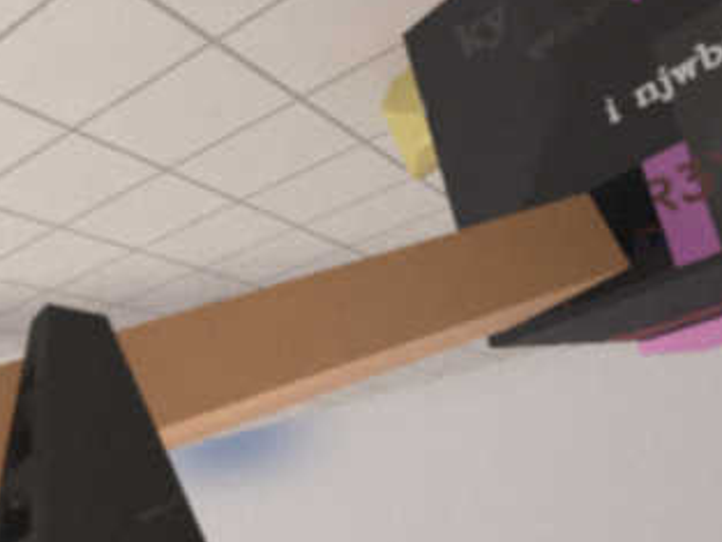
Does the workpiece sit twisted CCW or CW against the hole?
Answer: It sits twisted 4.8° CCW.

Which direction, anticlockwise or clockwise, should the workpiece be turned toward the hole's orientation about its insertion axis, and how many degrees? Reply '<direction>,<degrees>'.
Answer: clockwise,4.8

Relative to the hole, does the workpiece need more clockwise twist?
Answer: Yes.

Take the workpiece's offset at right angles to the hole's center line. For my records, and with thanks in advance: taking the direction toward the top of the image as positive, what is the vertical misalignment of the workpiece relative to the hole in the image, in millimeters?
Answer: -4 mm

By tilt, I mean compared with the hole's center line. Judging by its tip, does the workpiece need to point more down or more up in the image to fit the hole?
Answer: down

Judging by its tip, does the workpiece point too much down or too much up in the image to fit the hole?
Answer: up

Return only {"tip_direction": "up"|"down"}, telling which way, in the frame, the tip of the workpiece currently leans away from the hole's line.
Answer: {"tip_direction": "up"}
